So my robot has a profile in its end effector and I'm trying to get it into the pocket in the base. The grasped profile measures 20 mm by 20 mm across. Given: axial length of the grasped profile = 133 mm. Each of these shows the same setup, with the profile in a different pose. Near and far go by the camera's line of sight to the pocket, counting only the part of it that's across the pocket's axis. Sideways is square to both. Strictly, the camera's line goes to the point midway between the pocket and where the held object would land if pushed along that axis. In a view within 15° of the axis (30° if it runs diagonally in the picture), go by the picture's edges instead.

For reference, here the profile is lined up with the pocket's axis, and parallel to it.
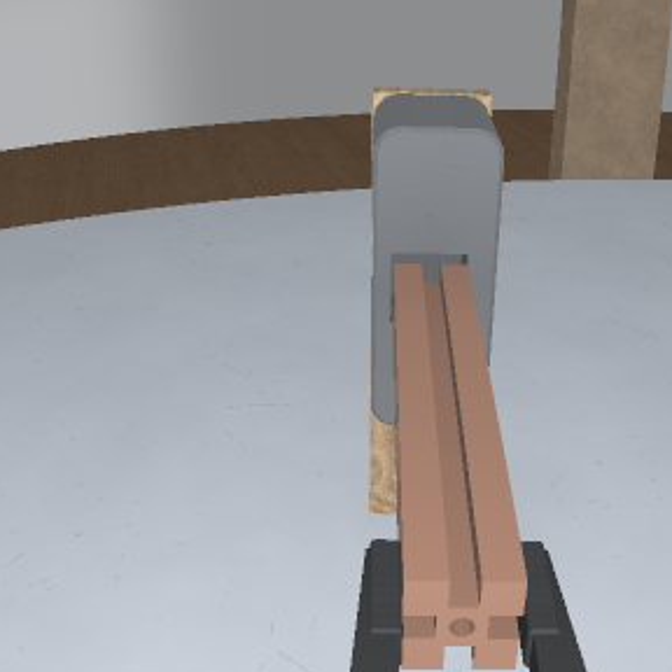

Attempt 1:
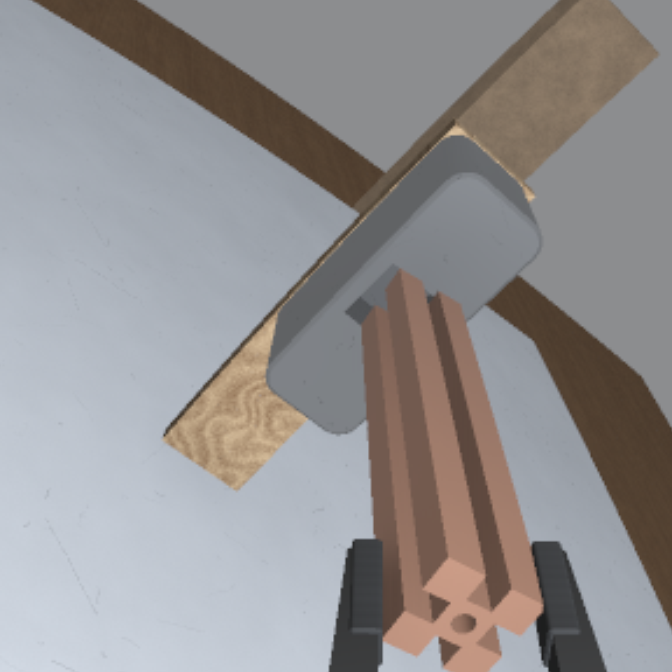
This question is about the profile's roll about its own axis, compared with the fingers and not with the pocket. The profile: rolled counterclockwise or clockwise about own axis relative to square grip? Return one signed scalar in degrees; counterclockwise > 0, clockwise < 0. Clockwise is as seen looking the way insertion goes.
-31.6

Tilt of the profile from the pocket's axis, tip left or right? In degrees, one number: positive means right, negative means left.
-2.4

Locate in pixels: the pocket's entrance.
(395, 309)

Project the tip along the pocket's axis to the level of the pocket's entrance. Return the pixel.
(409, 292)

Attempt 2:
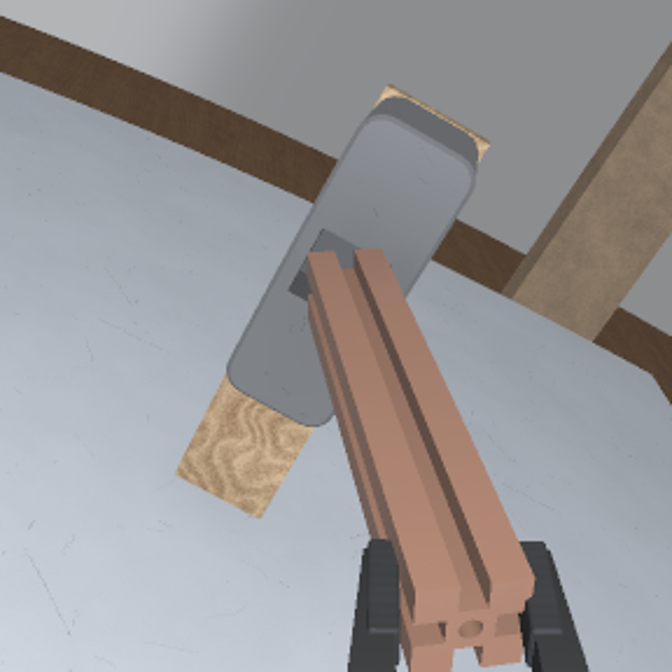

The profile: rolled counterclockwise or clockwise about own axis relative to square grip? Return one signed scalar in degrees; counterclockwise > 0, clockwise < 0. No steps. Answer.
-0.6

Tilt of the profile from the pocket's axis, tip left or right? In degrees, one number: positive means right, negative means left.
-18.9

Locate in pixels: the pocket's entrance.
(338, 278)

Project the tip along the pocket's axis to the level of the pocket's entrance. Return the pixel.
(346, 278)

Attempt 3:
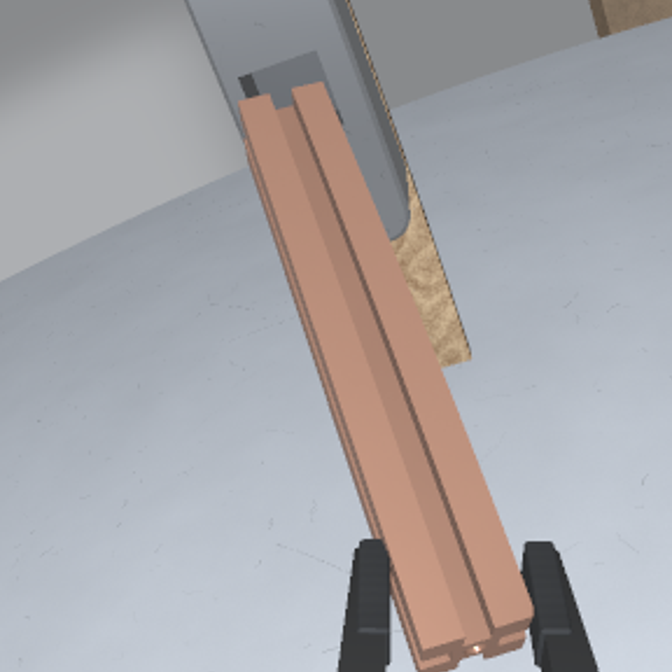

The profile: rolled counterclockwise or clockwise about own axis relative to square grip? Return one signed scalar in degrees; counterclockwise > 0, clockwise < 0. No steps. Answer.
1.2

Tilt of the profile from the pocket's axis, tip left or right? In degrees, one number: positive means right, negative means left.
-17.1

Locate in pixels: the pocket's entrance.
(291, 100)

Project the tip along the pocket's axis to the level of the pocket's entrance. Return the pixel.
(291, 100)

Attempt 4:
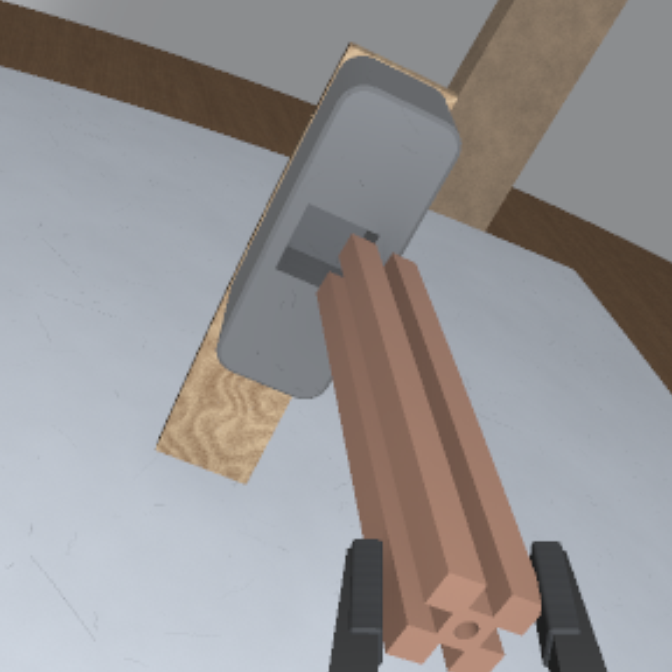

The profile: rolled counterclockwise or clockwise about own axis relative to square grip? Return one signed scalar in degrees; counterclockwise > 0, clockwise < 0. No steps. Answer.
-29.5

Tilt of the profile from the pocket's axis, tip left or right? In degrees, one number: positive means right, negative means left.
-6.2

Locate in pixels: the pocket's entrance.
(327, 252)

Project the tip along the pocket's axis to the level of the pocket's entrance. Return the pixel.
(365, 273)

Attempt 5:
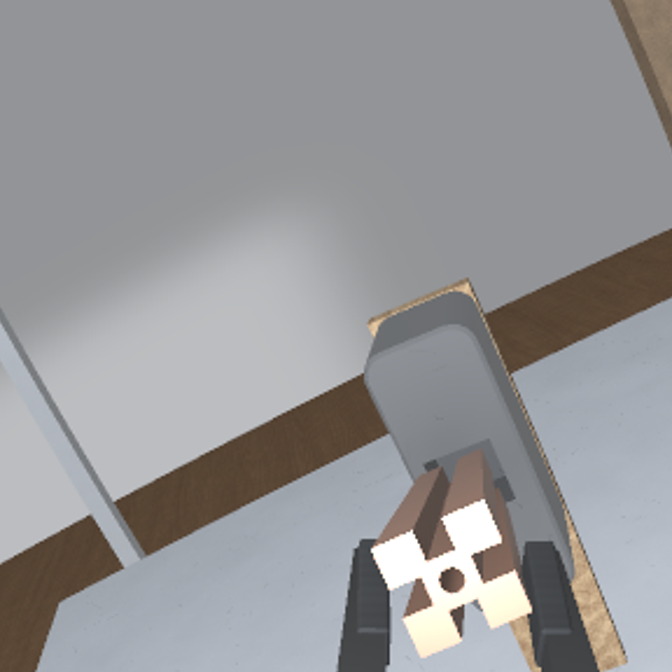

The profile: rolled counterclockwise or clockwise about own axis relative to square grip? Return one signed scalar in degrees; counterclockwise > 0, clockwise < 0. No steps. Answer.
25.2

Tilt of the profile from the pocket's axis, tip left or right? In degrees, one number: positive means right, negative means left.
0.5

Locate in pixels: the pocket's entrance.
(469, 481)

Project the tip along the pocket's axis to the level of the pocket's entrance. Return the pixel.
(464, 484)

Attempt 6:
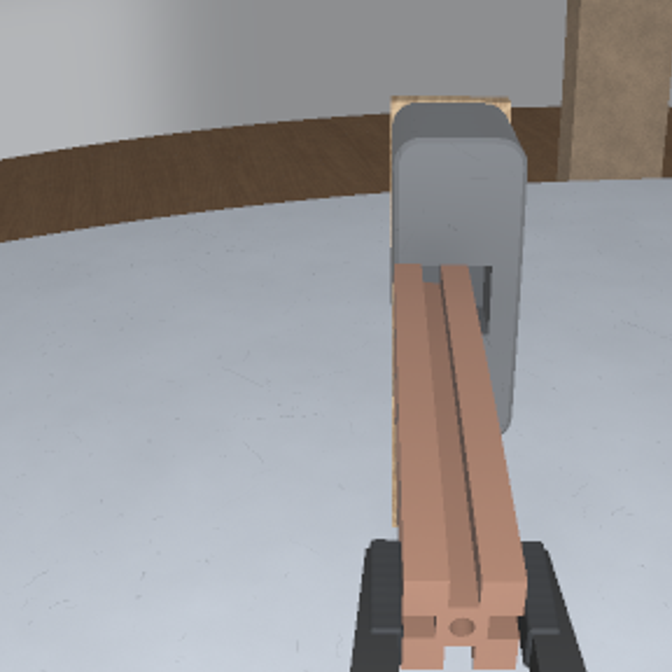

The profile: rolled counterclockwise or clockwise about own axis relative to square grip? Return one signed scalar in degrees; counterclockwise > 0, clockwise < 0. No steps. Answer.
0.0

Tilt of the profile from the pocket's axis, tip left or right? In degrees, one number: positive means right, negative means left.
0.0

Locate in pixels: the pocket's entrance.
(452, 301)

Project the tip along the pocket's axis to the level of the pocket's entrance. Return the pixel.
(429, 297)

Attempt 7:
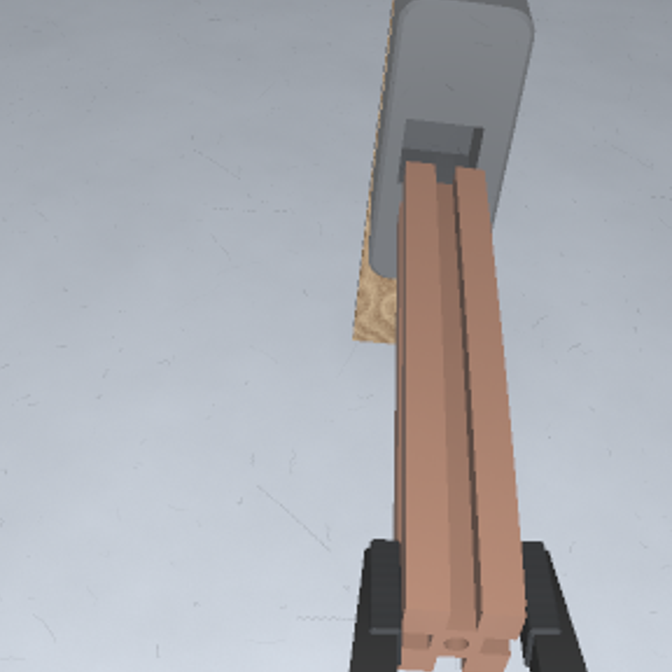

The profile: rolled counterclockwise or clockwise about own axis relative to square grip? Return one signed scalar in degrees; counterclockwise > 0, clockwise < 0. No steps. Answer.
-5.2

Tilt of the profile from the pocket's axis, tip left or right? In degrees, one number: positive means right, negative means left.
-0.2

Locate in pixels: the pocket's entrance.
(439, 155)

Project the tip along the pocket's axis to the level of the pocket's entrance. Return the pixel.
(438, 155)
